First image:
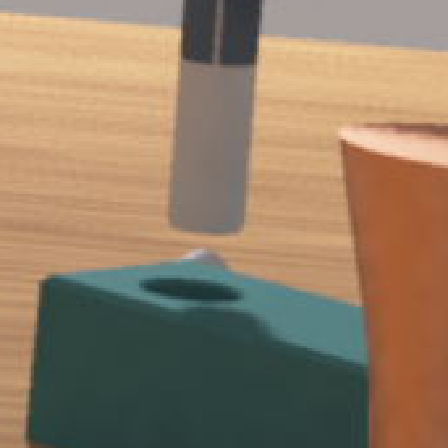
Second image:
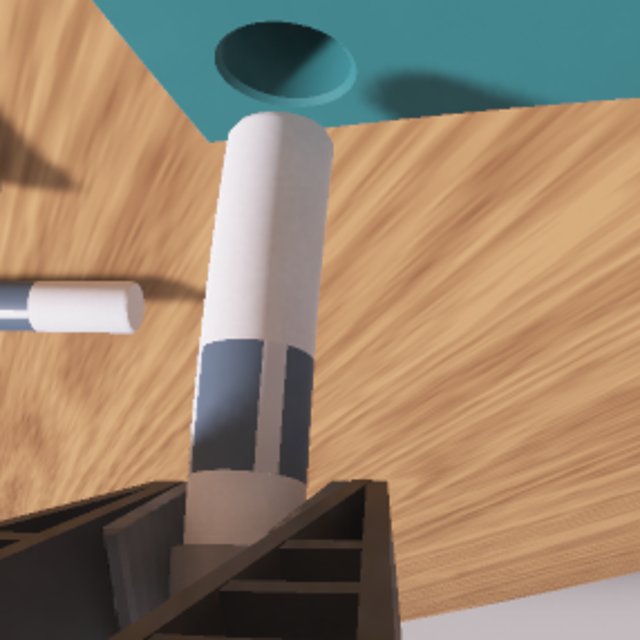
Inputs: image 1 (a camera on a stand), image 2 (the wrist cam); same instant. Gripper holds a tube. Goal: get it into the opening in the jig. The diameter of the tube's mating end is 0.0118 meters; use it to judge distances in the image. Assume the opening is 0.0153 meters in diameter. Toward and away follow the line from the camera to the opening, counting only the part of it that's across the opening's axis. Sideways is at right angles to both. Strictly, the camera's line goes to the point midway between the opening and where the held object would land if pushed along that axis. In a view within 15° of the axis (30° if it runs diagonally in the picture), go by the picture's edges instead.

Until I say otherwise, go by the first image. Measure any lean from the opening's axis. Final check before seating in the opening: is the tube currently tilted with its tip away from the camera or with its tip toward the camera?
It is tilted with its tip 2.1° away from the camera.
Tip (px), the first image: (205, 227)
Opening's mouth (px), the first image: (192, 290)
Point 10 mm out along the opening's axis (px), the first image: (198, 224)
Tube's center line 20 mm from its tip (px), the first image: (215, 96)
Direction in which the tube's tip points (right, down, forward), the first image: [-0.08, 0.99, 0.07]
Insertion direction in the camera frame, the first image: [-0.10, 0.99, 0.04]
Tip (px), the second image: (281, 136)
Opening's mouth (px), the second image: (285, 66)
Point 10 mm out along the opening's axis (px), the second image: (271, 139)
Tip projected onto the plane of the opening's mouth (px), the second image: (294, 64)
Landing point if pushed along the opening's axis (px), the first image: (198, 291)

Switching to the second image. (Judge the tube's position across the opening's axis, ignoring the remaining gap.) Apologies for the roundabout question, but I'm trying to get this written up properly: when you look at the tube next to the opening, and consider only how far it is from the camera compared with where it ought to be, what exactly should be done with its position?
Move it farther from the camera

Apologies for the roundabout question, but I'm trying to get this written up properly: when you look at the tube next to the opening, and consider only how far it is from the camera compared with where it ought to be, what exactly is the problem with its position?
It's too close to the camera

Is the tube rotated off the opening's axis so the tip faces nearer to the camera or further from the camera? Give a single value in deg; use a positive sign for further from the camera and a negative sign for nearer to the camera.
-1.9

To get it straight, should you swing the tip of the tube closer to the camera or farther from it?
farther
